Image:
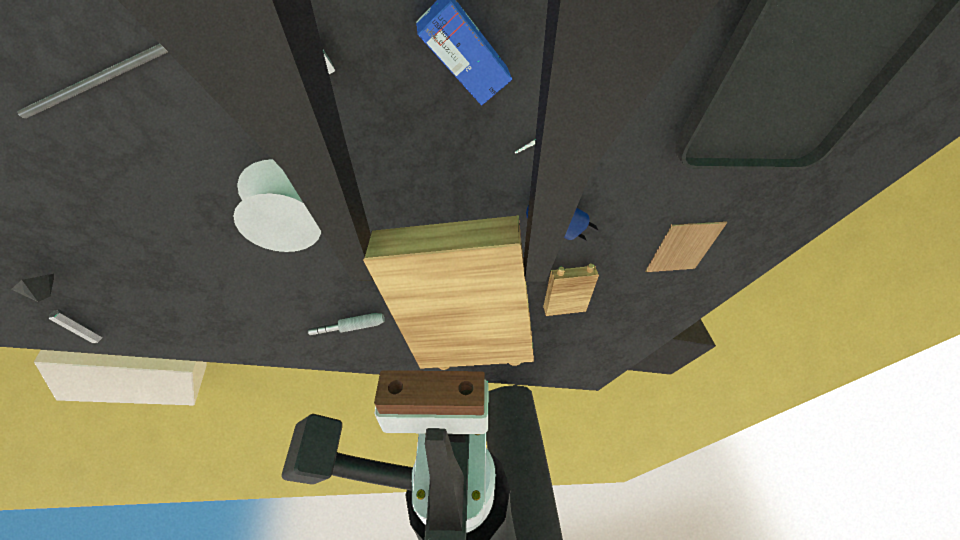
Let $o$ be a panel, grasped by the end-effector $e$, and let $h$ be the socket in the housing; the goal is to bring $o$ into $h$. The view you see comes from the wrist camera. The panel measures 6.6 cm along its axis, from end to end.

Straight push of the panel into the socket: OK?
Not yet. Tilt the panel's rear end 8° right, pivoting on its tip. Move the panel 20 mm left and 4 mm closer to the camera. Then push it straight in.
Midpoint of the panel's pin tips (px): (479, 361)
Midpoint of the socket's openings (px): (430, 387)
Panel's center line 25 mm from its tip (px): (468, 324)
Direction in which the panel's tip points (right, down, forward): [0.15, 0.66, 0.73]
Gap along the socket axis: 7 mm
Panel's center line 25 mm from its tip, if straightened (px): (478, 324)
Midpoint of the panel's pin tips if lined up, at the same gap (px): (428, 379)
